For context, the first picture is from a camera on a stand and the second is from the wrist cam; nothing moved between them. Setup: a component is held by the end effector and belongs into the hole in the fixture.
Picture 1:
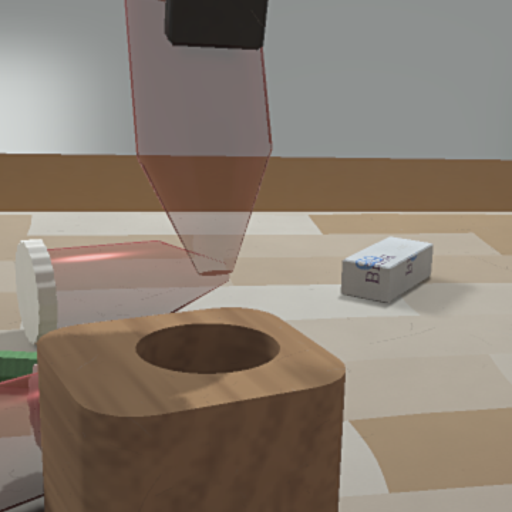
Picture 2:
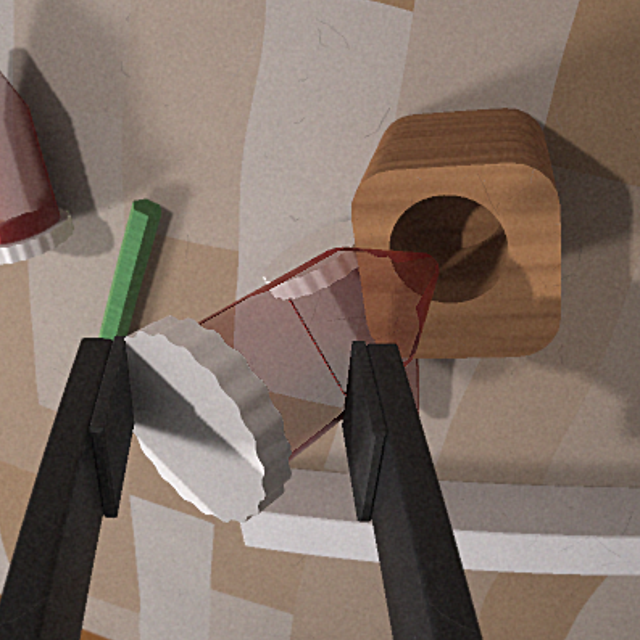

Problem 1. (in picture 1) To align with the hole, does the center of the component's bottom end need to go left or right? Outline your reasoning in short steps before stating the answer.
Tip at (215, 272), hole at (208, 346)
Gap along the axis ≈ 14.3 mm
Pushed straight in, it lands at (215, 338)
Its miss has a component of 6.4 px right
Scale that way ≈ 4.9 px/mm
Offset = 6.4 / 4.9 = 1.3 mm
Answer: Left
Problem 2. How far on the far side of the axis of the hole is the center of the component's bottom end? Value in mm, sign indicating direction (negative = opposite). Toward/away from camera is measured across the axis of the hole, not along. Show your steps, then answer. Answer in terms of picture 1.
Picture 1: tip at (215, 272), hole at (208, 346)
Picture 2: tip at (425, 267), hole at (448, 251)
Let g be the gap along the axis, d the offset away from picture 1's camera, and s the offset to the right in picture 1
s ≈ 1.3 mm
In picture 1 it looks 15.1 mm out along the axis: 0.94 g + 0.35 d = 15.1
In picture 2 it looks -4.5 mm across the axis (right is positive): -0.98 d + 0.19 s = -4.5
Solving: g = 14.3 mm, d = 4.8 mm
Answer: 4.8
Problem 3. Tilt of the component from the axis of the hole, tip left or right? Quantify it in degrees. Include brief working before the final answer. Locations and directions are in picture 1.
Tip at (215, 272)
30 mm back along its center line: (203, 130)
If it were straight, that would be at (217, 125)
The difference has a component of 14.1 px left
At about 5.02 px/mm, that's 14.1 / 5.02 = 2.8 mm
Its tail end leans asin(2.8 / 30) = 5° that way, so its tip points right
Answer: 5 degrees right
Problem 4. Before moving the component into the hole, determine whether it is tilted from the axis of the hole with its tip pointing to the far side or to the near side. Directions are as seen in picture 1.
Near side
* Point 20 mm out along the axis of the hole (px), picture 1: (209, 252)
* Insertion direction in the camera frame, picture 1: [-0.05, 0.95, 0.30]
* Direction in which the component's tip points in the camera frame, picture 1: [0.10, 0.99, -0.12]
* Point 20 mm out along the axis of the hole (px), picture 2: (442, 291)
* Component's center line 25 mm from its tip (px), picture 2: (360, 313)
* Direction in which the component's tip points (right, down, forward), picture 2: [0.66, -0.36, 0.66]
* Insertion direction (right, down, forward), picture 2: [0.27, -0.46, 0.85]
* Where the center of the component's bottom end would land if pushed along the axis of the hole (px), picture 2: (431, 240)
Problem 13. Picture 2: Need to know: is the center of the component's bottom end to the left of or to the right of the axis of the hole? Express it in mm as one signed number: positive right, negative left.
-4.6
